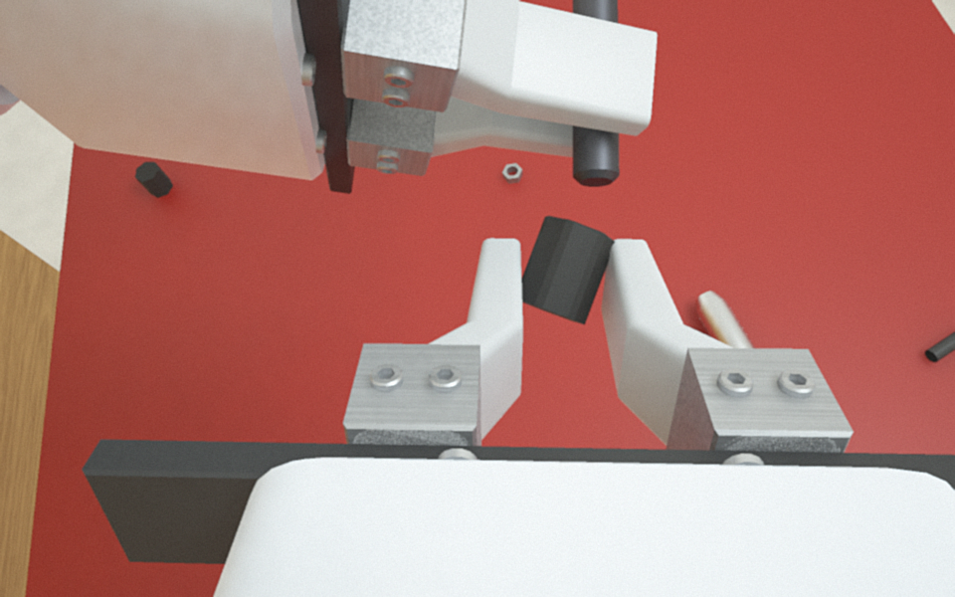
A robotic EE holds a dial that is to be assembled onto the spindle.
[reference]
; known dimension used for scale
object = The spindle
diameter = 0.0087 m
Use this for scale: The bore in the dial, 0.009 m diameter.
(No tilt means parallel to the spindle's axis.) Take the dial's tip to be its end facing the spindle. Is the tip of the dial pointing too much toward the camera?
Yes

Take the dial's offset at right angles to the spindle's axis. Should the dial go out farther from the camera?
No

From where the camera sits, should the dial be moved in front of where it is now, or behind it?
in front

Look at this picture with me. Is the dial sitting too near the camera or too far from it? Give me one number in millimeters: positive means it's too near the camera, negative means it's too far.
-2 mm

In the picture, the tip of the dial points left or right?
right

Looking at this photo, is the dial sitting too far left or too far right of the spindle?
It's sitting too far left.
